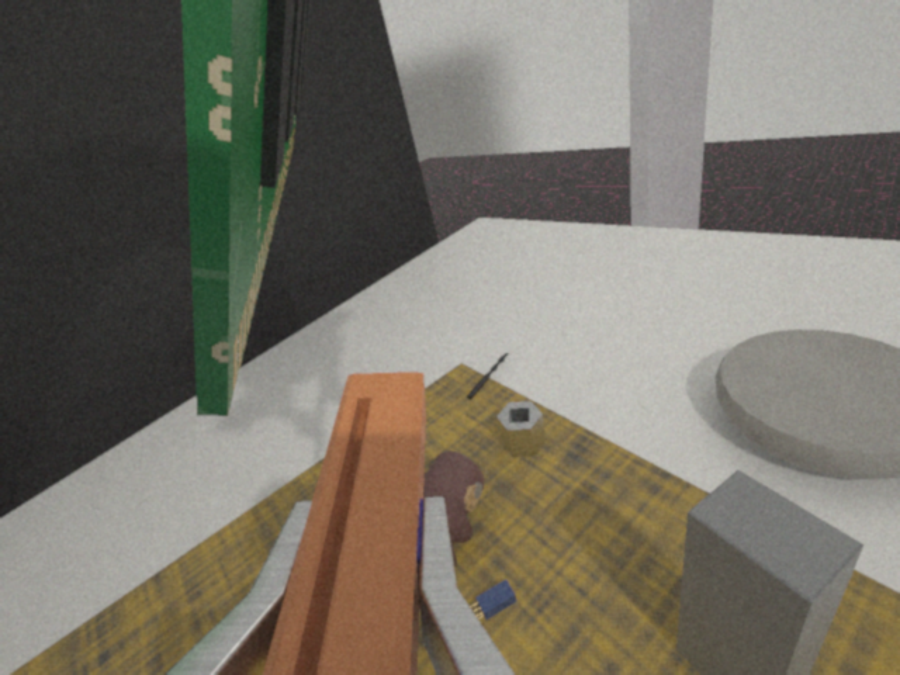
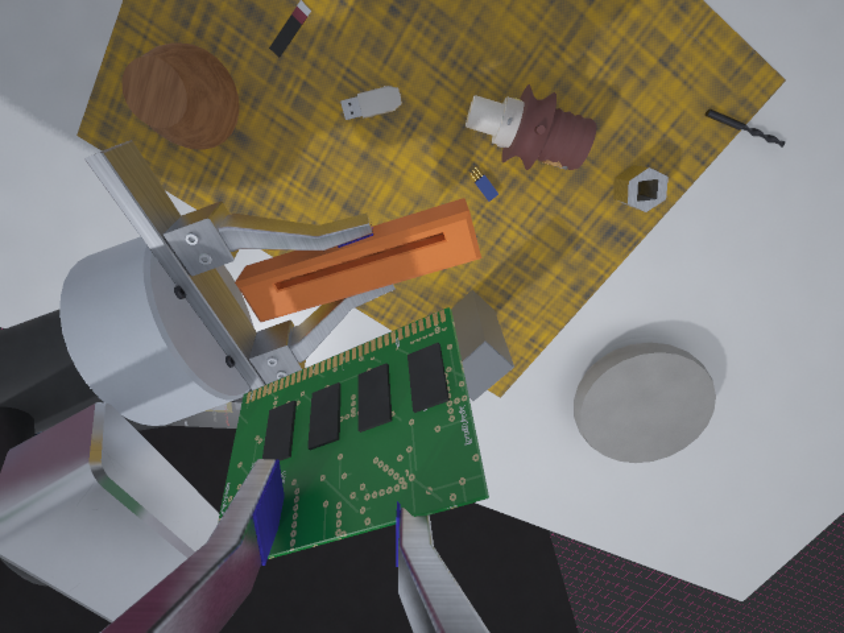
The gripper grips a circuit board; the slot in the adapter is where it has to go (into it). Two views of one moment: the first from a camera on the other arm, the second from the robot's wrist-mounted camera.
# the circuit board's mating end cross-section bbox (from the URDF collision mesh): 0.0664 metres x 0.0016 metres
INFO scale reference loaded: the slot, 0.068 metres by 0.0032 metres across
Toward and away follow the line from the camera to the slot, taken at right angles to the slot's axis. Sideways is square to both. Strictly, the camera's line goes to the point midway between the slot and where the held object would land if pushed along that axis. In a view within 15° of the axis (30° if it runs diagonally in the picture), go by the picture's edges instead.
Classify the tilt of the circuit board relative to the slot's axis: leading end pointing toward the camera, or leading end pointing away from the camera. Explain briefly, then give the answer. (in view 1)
If it were straight, the circuit board would be seen about 75° from end-on
It's seen about 69° from end-on
Its rear end leans 75 - 69 = 6° toward the camera, so its leading end points away from the camera
Final answer: away

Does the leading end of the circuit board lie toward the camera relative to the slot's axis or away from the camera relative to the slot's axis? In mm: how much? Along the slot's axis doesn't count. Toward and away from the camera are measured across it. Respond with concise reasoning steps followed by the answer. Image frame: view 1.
View 1: leading end at (269, 214), slot at (338, 516)
View 2: leading end at (339, 355), slot at (358, 262)
Let g be the gap along the axis, d the offset away from view 1's camera, and s the offset to the right in view 1
s ≈ -0.1 mm
In view 1 it looks 34.2 mm out along the axis: 0.63 g + 0.78 d = 34.2
In view 2 it looks 25.3 mm out along the axis: 0.46 g - 0.7 d + 0.55 s = 25.3
Solving: g = 54.7 mm, d = -0.3 mm
Final answer: toward, 0.3 mm

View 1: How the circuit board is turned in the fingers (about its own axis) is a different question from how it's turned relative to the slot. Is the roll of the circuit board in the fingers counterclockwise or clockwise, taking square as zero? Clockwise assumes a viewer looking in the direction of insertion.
counterclockwise

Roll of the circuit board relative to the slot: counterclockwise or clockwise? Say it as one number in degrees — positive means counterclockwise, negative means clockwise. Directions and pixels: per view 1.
12

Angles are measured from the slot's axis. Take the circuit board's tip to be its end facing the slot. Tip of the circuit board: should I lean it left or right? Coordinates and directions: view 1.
Right.

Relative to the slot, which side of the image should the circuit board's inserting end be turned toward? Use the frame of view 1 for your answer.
Right

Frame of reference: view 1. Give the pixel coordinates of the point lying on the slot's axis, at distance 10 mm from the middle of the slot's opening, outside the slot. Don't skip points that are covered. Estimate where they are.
(329, 478)

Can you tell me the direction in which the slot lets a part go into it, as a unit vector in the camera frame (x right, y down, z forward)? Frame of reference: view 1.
[0.02, 0.86, 0.51]

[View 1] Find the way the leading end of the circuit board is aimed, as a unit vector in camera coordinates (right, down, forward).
[-0.25, 0.83, 0.50]

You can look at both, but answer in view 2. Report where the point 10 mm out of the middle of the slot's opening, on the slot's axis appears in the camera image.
(355, 275)

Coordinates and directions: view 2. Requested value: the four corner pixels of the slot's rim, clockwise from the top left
(273, 284), (443, 232), (445, 240), (277, 290)

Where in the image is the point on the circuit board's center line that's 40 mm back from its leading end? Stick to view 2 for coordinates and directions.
(334, 512)

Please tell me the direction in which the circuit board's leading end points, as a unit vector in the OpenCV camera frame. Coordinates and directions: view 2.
[-0.11, -0.74, 0.66]

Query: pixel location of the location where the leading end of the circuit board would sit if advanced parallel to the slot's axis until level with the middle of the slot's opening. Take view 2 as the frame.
(357, 263)

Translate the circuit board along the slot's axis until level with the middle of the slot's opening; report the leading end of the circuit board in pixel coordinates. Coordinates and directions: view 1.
(337, 518)

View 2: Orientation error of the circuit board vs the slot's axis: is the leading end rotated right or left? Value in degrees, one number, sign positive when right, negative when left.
-7
